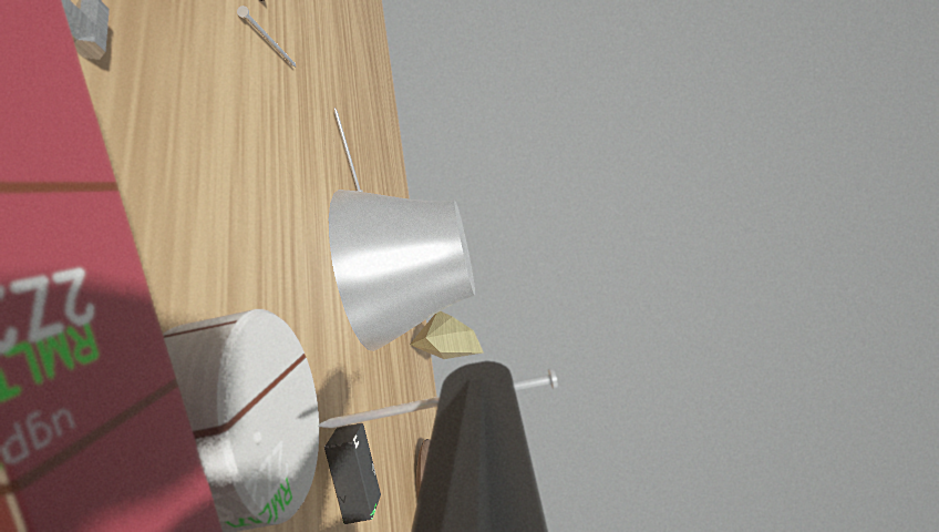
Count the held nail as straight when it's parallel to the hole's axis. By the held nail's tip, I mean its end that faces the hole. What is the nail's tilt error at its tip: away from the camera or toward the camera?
The tip is off by 5.5° toward the camera.
